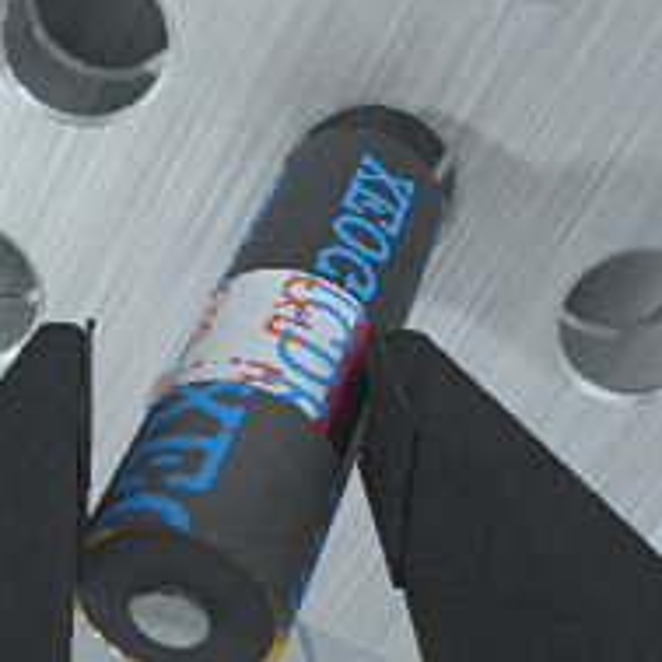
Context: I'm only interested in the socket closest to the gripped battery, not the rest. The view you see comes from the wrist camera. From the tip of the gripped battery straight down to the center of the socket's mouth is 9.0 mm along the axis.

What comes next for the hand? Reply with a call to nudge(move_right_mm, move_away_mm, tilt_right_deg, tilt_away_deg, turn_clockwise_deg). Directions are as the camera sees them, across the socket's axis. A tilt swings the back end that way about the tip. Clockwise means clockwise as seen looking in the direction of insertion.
nudge(1.5, 1.8, 12, -9, 0)
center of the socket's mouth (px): [372, 186]
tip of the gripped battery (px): [360, 200]
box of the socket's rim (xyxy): [289, 108, 454, 261]
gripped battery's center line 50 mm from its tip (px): [240, 465]
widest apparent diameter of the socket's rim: 166 px
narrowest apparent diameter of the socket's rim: 153 px
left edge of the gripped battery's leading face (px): [278, 188]
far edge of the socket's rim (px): [370, 262]
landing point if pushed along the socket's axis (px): [361, 172]
